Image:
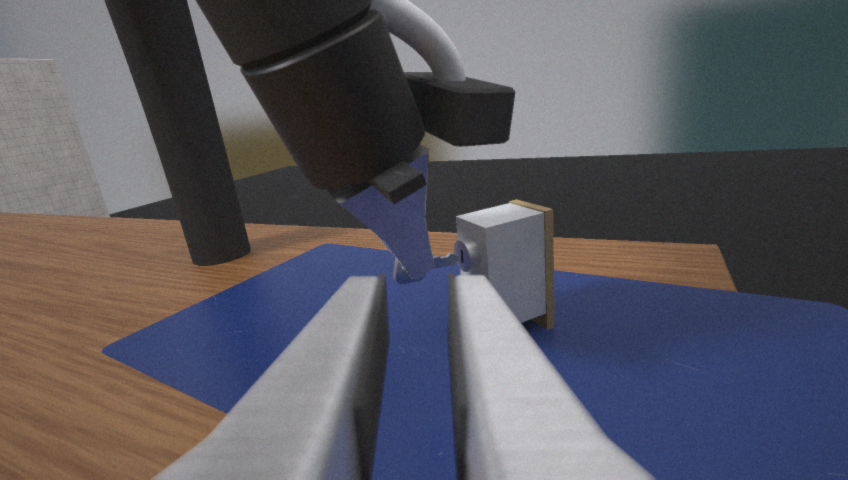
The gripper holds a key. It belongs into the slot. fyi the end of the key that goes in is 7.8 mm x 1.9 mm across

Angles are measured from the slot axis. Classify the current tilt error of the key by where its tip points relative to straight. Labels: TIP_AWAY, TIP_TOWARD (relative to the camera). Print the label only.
TIP_AWAY
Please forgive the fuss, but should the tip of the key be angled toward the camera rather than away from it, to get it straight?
Yes
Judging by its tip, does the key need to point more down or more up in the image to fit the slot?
up
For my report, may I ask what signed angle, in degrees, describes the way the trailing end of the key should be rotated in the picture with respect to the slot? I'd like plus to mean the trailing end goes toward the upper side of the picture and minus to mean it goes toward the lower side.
-6°
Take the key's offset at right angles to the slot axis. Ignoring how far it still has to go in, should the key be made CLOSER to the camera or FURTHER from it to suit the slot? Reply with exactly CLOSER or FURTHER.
FURTHER
